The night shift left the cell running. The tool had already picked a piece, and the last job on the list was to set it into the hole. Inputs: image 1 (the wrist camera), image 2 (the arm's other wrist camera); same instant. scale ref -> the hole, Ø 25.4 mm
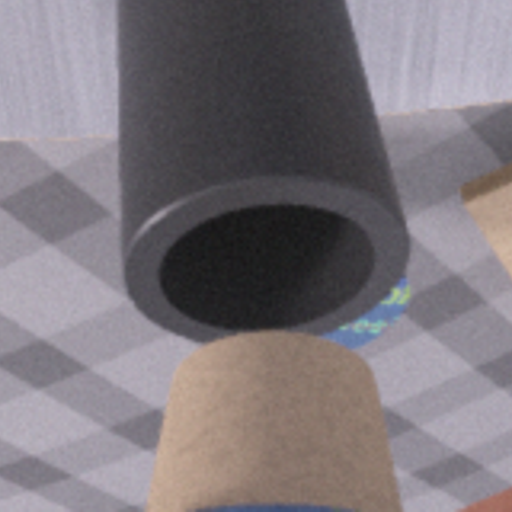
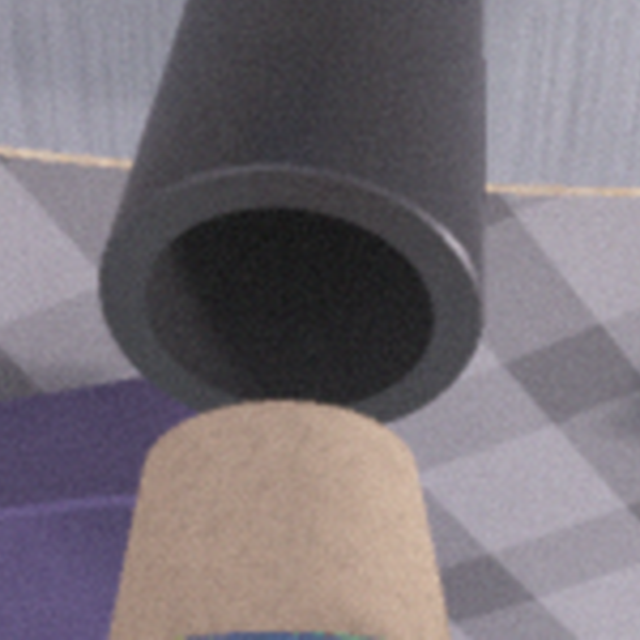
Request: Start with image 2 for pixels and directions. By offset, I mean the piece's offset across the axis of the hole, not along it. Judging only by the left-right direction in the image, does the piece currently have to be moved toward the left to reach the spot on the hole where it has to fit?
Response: Yes
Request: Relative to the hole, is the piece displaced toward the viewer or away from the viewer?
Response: Away from the viewer
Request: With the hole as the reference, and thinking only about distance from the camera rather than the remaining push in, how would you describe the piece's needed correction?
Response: Closer to the camera
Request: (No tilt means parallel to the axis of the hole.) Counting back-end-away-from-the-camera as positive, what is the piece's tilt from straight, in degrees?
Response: 4 degrees
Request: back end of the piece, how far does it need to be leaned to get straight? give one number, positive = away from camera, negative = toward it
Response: -4°
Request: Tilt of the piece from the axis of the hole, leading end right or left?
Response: left
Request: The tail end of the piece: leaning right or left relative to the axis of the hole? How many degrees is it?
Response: right, 7°
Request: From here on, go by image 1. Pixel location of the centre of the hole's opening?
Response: (267, 272)
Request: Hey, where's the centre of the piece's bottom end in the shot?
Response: (274, 391)
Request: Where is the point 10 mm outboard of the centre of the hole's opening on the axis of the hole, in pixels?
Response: (278, 341)
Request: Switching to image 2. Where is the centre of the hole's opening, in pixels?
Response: (288, 315)
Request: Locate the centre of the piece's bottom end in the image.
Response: (280, 480)
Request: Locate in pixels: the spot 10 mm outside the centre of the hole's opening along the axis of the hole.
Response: (274, 396)
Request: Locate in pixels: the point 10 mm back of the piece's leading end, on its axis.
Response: (280, 584)
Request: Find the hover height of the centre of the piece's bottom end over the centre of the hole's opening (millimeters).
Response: 18 mm
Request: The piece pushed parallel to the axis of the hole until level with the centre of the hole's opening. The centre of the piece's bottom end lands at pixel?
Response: (303, 330)
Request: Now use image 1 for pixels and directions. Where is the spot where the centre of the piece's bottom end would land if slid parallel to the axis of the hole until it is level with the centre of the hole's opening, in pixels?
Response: (256, 264)
